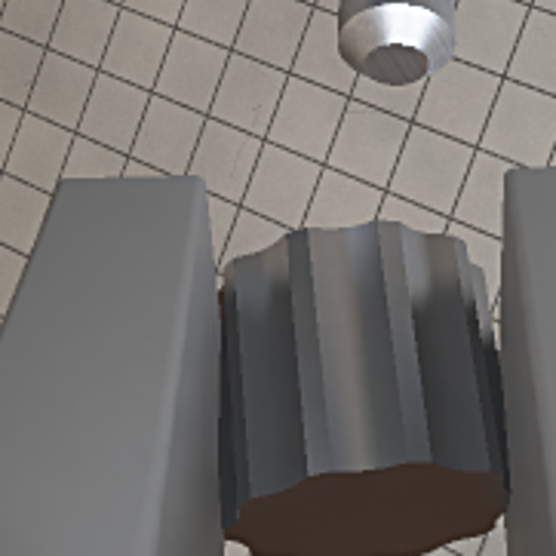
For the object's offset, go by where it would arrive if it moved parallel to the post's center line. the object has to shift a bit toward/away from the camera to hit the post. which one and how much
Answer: toward, 1.6 mm
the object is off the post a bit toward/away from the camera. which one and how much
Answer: away, 1.6 mm
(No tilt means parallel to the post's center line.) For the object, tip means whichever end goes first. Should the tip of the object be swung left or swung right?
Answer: It should be swung right.
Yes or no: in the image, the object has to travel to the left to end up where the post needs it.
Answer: No
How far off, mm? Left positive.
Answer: 3.2 mm
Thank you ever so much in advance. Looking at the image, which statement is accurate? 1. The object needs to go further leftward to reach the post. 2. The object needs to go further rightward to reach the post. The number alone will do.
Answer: 2
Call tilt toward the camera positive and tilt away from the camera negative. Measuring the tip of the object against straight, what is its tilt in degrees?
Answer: +5°
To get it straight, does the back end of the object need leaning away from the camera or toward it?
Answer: Toward the camera
